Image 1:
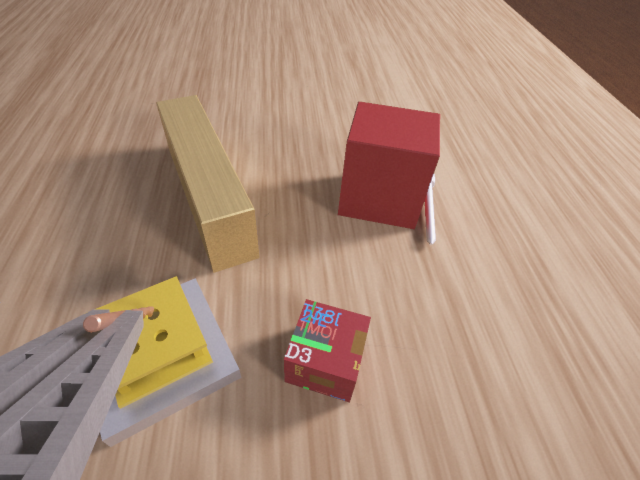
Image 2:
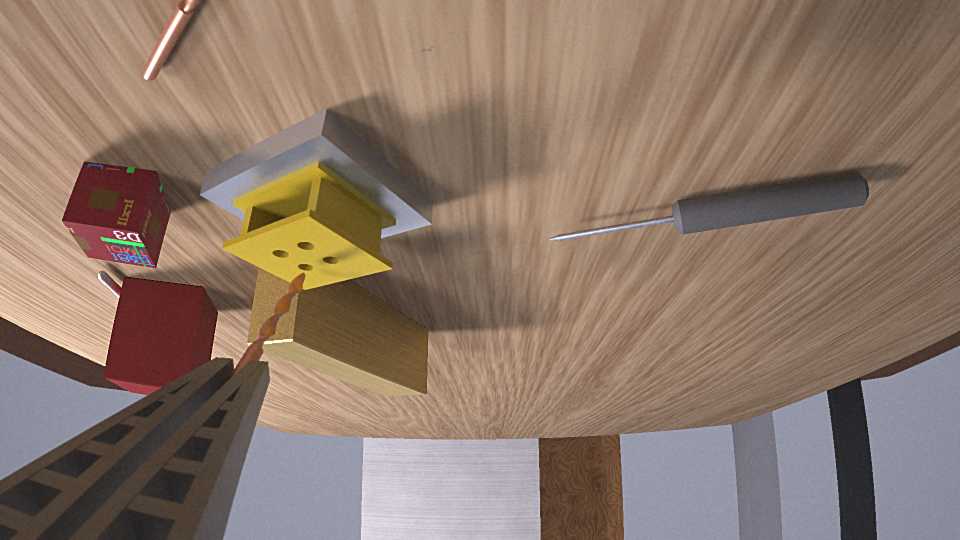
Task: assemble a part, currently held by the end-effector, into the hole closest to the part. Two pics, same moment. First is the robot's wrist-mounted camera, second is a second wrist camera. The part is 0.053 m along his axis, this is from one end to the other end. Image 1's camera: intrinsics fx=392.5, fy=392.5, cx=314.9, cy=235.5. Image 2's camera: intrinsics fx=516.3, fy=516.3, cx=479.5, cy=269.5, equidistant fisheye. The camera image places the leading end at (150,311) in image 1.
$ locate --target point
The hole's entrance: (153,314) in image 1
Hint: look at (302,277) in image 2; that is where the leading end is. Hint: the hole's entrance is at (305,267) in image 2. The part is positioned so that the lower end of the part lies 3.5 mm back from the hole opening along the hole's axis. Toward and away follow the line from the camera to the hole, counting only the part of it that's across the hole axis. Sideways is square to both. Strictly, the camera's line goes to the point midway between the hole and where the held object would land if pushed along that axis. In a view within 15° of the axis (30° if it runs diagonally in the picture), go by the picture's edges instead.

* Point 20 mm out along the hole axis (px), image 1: (136,281)
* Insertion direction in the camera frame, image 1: [-0.04, 0.66, 0.75]
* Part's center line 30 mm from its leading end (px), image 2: (255,351)
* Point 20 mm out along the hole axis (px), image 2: (296,338)
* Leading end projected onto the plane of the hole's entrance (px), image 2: (303,265)
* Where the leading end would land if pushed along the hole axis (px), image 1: (153,316)
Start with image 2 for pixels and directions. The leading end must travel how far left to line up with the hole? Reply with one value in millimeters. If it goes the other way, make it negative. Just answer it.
-1
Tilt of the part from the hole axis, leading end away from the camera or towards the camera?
Away
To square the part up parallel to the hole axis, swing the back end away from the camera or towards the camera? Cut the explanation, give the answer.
Away
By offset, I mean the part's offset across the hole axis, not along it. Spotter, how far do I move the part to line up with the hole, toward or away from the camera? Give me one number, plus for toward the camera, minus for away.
-1 mm
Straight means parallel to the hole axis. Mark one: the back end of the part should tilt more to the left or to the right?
right
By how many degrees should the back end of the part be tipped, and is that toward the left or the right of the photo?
17°, toward the right.
